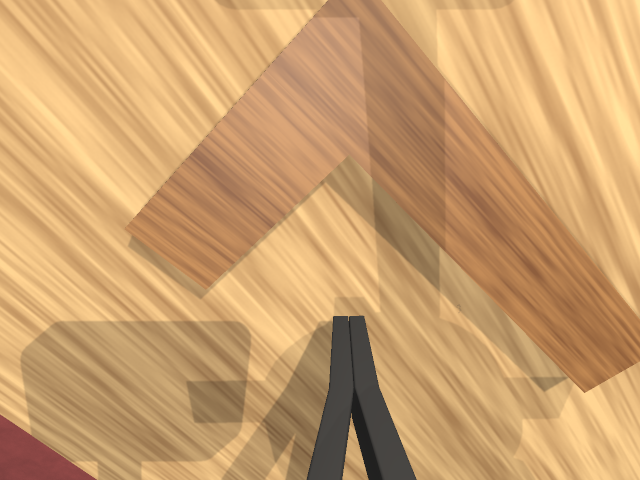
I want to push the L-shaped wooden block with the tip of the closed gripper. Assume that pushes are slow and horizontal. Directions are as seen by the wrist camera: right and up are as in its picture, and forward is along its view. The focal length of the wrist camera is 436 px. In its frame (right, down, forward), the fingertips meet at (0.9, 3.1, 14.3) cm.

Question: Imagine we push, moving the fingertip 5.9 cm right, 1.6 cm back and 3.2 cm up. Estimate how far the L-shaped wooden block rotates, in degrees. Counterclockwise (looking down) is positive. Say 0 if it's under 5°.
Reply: 23

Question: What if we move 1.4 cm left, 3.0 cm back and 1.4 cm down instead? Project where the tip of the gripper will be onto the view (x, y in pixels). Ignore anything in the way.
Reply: (299, 412)
